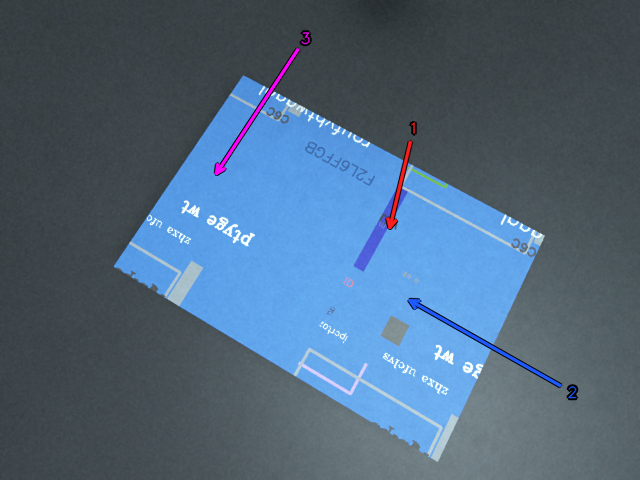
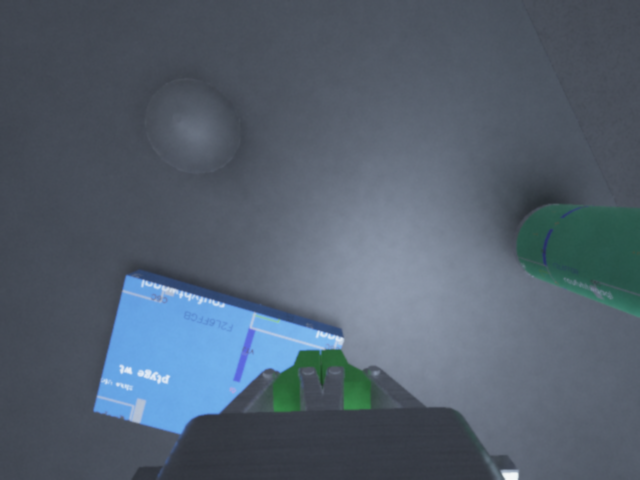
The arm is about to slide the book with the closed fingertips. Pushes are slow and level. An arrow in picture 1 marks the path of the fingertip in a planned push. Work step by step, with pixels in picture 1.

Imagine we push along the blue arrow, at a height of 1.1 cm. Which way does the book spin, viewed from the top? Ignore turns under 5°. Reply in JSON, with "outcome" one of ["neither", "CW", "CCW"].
Center of mass: (330, 254)
Path: (560, 385) to (410, 300)
Looking along the push, its line passes 0.1 cm left of the center of mass.
That leaves almost no lever to turn it.
Answer: {"outcome": "neither"}
